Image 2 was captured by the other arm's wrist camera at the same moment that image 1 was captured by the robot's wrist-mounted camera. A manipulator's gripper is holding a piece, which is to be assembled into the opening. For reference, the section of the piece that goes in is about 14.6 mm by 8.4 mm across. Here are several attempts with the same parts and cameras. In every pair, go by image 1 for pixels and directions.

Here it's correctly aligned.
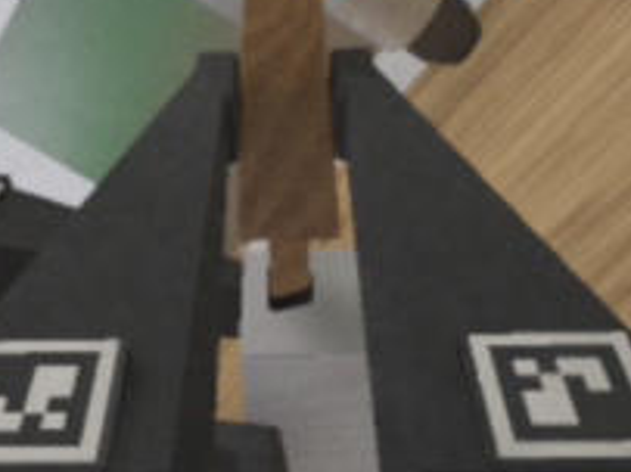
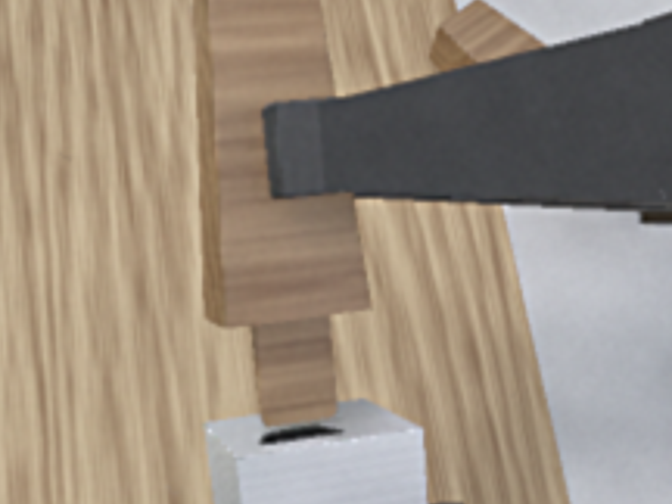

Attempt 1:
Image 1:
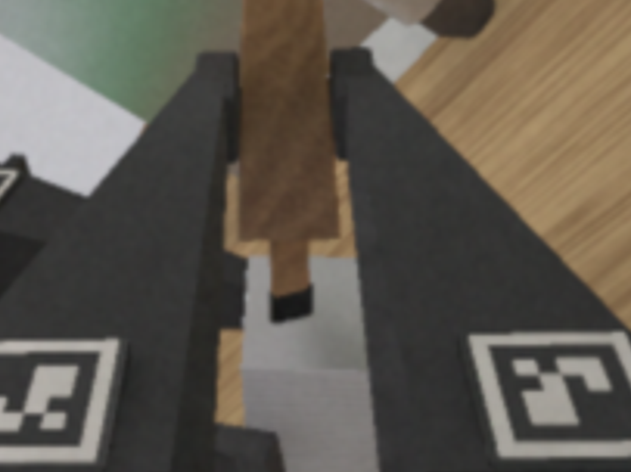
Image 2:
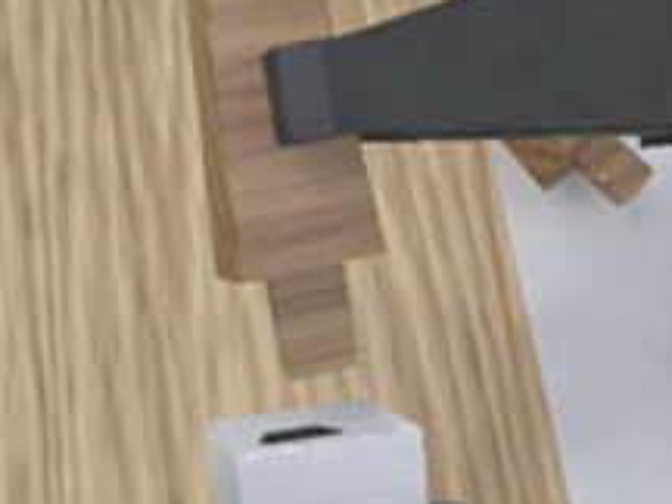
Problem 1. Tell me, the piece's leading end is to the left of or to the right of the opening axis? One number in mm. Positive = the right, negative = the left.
-0.3
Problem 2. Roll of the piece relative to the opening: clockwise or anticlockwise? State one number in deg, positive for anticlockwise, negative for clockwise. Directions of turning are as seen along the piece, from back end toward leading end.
2
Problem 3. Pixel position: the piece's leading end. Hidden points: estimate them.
[290, 276]
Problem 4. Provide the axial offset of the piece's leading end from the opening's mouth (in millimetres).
11.2 mm
